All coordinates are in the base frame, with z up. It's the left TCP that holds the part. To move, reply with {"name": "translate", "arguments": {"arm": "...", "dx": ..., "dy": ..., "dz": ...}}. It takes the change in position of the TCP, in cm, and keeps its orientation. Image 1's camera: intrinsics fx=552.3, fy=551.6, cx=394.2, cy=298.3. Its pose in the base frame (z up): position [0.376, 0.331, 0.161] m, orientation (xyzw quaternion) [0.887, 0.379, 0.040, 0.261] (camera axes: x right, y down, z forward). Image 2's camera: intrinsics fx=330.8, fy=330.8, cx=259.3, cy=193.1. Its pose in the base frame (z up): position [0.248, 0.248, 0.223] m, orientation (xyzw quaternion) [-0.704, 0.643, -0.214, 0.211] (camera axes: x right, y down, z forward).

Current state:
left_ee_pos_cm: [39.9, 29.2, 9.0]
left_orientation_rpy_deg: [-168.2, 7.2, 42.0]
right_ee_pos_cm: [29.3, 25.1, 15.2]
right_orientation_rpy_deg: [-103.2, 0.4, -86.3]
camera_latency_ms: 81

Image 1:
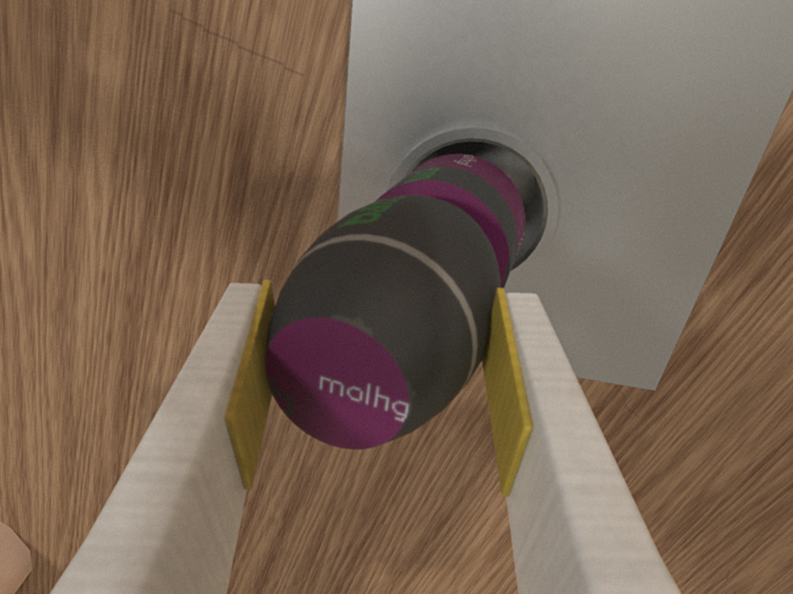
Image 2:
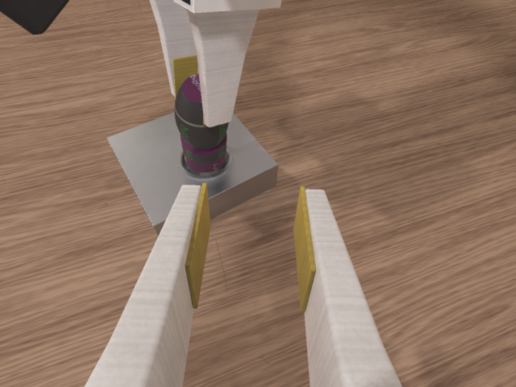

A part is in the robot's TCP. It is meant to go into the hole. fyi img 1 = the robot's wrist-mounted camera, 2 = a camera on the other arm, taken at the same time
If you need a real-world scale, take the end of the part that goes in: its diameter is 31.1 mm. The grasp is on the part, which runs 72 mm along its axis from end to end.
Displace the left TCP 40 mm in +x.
{"name": "translate", "arguments": {"arm": "left", "dx": 4.0, "dy": 0.0, "dz": 0.0}}
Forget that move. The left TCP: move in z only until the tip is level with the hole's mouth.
{"name": "translate", "arguments": {"arm": "left", "dx": 0.0, "dy": 0.0, "dz": -0.5}}
